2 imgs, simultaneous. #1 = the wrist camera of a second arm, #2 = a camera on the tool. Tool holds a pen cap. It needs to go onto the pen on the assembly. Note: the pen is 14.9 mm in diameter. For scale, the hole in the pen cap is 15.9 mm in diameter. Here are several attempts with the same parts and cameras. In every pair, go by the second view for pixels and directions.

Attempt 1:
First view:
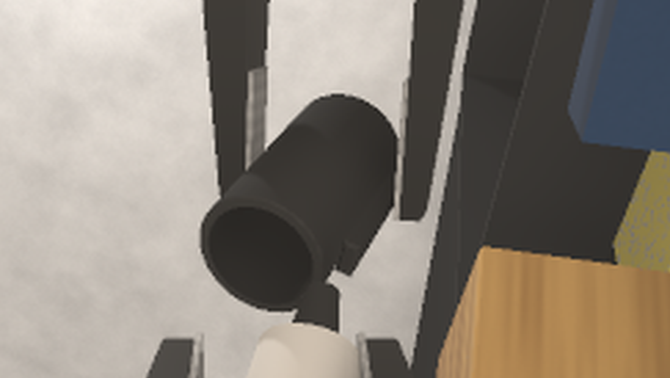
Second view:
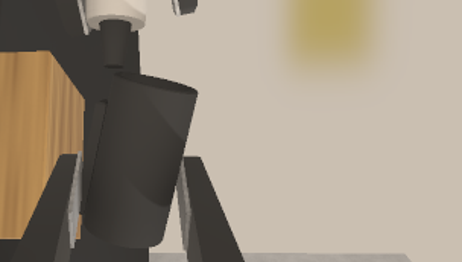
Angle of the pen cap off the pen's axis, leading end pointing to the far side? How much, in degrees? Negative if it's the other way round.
-18
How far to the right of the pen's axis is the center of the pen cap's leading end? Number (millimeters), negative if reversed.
9
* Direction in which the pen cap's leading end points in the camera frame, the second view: [0.21, -0.96, -0.18]
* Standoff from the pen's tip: 3 mm

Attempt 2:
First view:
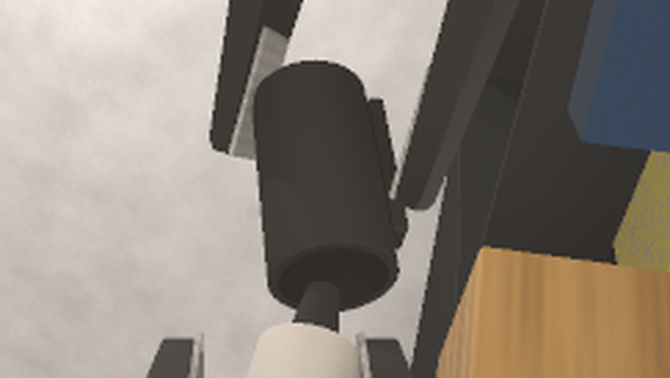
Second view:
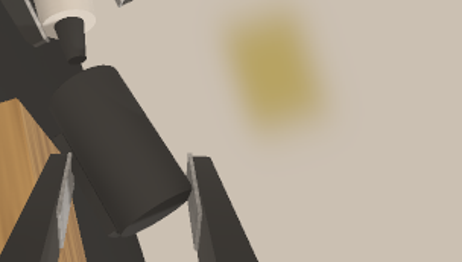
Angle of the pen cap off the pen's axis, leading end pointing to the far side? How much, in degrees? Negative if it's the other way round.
5
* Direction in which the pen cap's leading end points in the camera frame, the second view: [-0.50, -0.78, 0.36]
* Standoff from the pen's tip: 6 mm

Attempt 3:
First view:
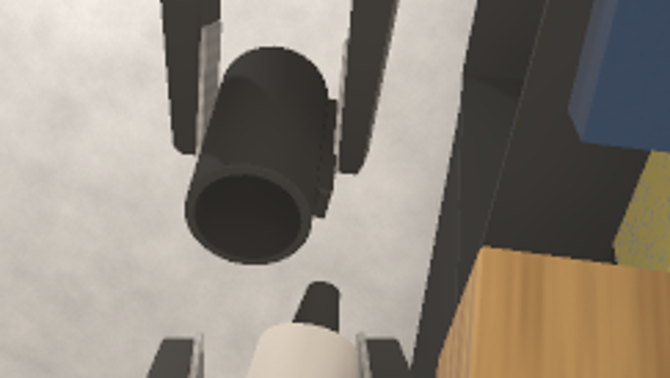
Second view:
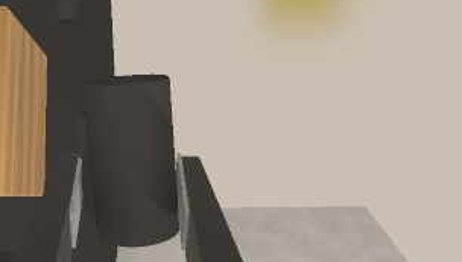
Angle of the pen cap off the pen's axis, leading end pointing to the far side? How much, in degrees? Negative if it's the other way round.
-11
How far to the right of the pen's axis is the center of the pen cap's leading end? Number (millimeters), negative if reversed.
14
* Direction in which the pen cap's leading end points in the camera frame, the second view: [-0.08, -0.99, -0.15]
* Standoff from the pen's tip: 12 mm
